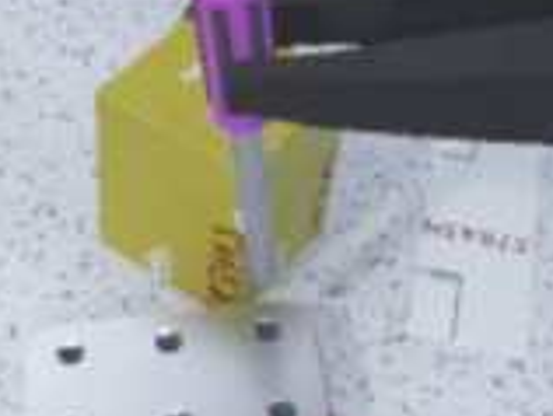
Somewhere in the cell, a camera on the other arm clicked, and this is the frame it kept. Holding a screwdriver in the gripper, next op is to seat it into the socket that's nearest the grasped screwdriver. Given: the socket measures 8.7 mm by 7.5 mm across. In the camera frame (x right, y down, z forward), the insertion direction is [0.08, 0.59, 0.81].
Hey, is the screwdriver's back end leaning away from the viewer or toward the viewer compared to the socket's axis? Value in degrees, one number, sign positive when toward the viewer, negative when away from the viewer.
+5.6
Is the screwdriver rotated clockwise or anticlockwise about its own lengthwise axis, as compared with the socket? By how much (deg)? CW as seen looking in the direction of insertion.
Hard to tell from this view: probably between 12.0 degrees clockwise and 27.0 degrees anticlockwise. A closer look or another angle would help.
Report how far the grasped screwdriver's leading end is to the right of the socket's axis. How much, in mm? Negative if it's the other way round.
-1.3
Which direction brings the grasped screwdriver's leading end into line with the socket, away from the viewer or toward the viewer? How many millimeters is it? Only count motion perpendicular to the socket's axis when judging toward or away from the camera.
Toward, 6.5 mm
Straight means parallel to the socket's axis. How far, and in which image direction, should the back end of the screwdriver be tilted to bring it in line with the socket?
3.5° to the right
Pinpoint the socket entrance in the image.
[267, 329]
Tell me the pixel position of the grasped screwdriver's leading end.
[263, 276]
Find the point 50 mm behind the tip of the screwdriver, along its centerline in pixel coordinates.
[250, 166]
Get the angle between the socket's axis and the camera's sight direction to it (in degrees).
36.7 degrees
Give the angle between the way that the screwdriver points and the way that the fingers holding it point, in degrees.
94.0 degrees
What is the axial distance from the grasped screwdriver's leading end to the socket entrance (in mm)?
17.1 mm
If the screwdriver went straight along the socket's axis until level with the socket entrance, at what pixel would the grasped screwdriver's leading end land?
[263, 312]
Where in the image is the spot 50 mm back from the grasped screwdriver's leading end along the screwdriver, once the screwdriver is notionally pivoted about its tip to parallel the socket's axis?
[262, 151]
